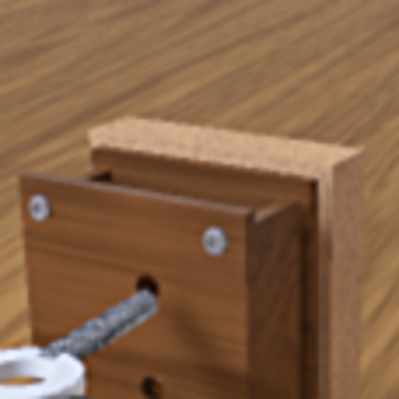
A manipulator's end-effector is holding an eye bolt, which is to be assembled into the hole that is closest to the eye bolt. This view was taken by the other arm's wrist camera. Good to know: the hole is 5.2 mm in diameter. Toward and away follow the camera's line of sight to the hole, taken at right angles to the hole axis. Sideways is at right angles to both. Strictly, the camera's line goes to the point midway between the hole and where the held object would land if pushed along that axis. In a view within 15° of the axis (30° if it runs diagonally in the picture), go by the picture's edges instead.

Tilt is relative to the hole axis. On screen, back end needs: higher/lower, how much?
Higher, 2°
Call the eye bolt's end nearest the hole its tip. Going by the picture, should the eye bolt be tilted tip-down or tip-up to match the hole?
tip-down
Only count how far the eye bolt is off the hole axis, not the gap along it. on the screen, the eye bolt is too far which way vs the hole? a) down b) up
a
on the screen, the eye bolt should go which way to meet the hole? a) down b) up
b
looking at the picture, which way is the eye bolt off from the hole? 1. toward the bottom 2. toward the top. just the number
1
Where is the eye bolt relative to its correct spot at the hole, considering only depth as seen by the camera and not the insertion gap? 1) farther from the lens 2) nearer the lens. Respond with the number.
2
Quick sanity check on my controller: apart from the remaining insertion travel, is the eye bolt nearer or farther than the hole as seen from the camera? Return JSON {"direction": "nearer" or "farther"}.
{"direction": "nearer"}
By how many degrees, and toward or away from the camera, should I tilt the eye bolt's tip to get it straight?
5 degrees, toward the camera.
